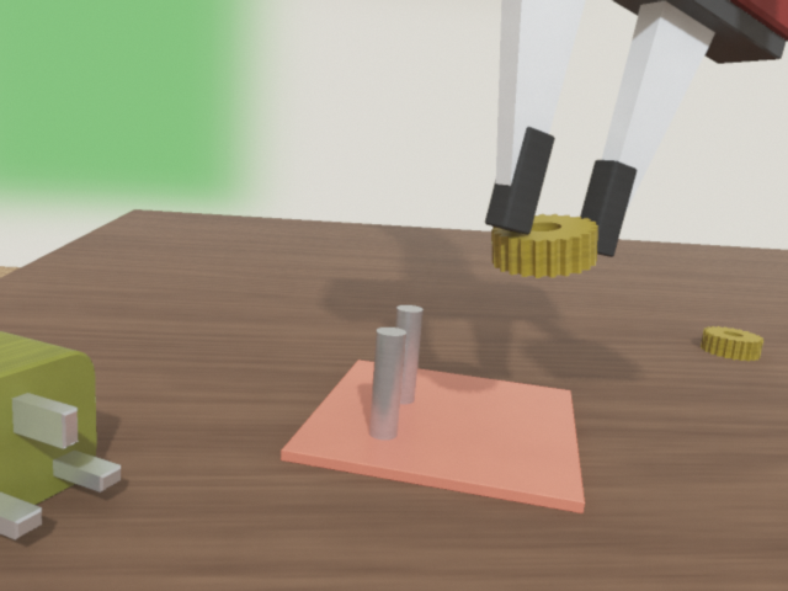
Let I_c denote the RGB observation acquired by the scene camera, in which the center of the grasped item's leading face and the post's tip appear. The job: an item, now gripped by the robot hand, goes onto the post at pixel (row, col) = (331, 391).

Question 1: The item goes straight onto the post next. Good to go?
Not yet. Tilt the item's tail end 8° right and 8° to the far side, pivoting on its leading end. Move the item 39.9 mm left and 8.5 mm to the far side. Then push it straight on.
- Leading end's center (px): [543, 261]
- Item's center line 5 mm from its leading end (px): [543, 243]
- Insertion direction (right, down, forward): [-0.08, 0.97, 0.23]
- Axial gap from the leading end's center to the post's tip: 26.5 mm
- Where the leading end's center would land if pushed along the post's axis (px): [531, 355]
